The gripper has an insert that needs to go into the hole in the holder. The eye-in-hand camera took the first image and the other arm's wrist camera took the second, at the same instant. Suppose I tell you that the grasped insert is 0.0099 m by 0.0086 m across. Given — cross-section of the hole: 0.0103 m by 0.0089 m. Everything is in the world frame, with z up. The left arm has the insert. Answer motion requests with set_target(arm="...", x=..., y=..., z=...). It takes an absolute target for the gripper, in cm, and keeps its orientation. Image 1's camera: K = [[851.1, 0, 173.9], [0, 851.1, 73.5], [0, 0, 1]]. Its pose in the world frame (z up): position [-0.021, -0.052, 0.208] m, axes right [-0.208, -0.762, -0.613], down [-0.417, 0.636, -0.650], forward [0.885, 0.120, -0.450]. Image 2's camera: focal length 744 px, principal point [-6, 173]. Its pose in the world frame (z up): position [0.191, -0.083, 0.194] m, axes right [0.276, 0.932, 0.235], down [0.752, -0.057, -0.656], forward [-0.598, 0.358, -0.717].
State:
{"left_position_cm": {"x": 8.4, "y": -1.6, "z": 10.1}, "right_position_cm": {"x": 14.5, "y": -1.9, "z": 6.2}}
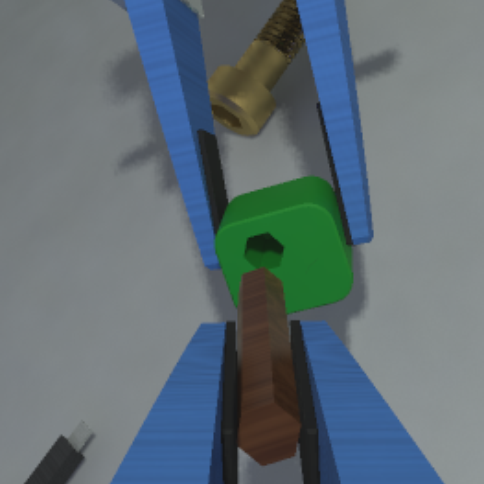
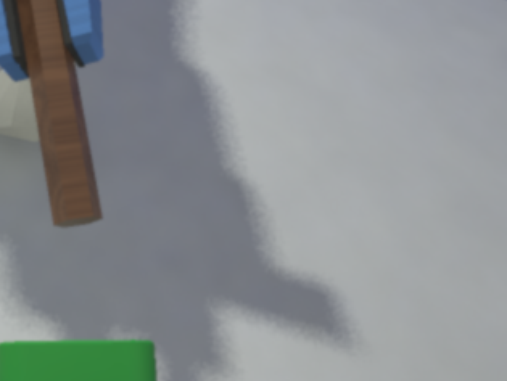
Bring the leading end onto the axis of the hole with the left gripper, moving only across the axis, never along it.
set_target(arm="left", x=8.4, y=-1.4, z=10.1)
